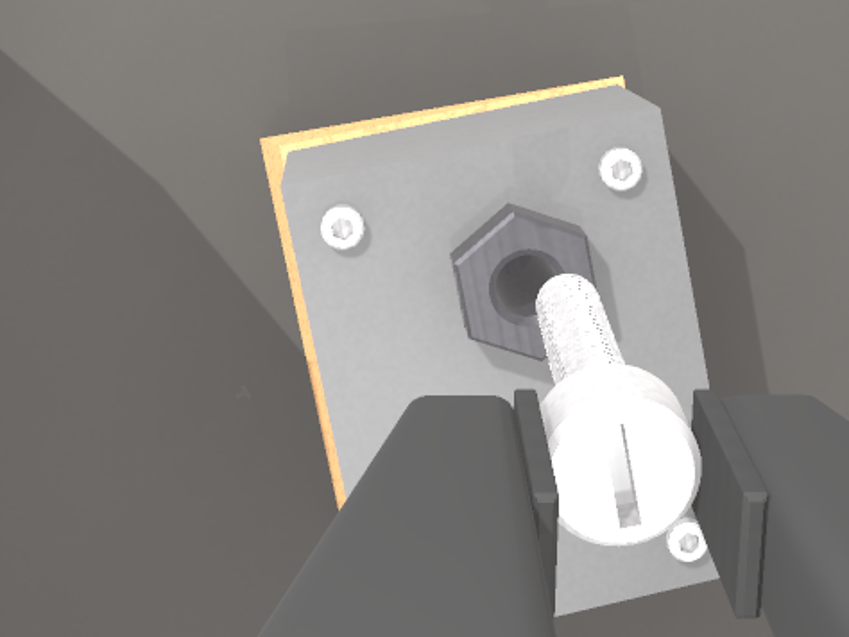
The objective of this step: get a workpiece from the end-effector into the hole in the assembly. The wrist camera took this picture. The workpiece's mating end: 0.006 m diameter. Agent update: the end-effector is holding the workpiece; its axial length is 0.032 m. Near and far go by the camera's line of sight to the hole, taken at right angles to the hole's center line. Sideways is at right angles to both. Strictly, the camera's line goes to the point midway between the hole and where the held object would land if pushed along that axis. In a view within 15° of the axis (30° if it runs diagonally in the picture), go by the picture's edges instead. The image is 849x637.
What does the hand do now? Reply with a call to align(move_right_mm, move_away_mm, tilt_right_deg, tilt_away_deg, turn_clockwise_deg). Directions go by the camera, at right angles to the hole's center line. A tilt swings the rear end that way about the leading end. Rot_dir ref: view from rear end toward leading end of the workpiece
align(-2.6, 1.5, 5, -4, 0)
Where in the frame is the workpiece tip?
x=567, y=302
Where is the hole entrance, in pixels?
x=528, y=287
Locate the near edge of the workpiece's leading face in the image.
x=552, y=276
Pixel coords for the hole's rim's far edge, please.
x=543, y=314
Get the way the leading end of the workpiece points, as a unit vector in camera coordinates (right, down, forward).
[-0.05, -0.20, 0.98]
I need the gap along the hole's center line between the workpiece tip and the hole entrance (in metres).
0.0144
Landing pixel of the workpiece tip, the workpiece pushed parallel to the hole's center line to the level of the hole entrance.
x=543, y=263
